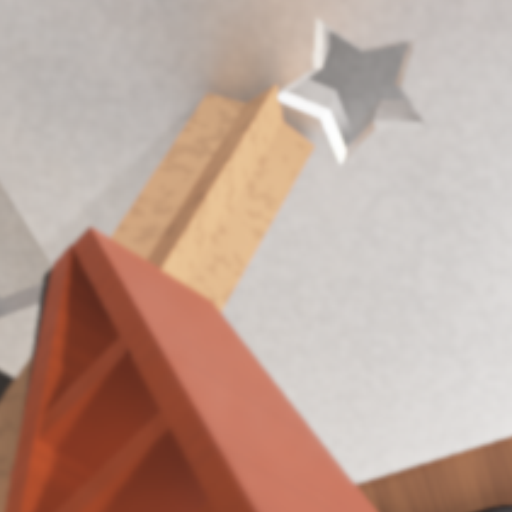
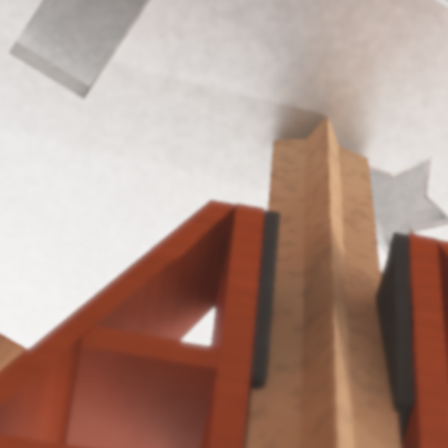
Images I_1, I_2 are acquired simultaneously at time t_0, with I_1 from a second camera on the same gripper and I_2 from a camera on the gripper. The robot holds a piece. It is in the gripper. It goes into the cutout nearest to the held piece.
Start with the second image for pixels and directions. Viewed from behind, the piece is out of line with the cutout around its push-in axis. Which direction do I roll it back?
Clockwise
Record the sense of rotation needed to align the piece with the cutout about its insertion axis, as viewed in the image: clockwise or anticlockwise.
clockwise
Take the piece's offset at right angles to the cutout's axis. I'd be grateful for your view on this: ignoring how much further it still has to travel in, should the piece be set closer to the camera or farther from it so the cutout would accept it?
farther
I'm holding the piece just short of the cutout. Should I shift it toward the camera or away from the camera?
I should shift it away from the camera.
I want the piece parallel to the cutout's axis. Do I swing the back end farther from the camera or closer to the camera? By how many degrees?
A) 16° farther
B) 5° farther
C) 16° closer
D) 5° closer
B
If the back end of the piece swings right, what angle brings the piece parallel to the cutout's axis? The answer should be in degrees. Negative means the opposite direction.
0
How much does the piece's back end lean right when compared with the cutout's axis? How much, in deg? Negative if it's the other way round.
0
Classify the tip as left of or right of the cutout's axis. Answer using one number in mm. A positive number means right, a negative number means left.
-5.9
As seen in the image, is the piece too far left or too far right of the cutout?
Too far left
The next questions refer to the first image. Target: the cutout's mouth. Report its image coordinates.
(355, 90)
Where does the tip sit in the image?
(254, 135)
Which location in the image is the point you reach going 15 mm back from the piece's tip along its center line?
(187, 244)
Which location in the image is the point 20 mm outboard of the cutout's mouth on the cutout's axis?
(299, 252)
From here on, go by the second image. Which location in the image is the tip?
(317, 163)
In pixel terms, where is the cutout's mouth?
(392, 206)
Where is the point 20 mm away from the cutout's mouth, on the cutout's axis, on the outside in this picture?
(407, 322)
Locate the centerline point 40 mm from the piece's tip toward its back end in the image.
(319, 374)
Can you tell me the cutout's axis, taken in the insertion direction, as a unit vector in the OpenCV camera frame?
[-0.01, -0.37, 0.93]
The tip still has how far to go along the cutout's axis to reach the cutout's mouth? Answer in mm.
0.5 mm
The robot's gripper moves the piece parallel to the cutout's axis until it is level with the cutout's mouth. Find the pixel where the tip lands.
(317, 161)
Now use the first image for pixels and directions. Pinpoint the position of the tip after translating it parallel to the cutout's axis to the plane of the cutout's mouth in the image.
(255, 131)
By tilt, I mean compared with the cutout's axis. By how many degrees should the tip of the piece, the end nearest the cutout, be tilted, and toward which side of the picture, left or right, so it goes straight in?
5° to the left
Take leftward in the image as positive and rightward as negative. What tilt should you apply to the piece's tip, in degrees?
5°
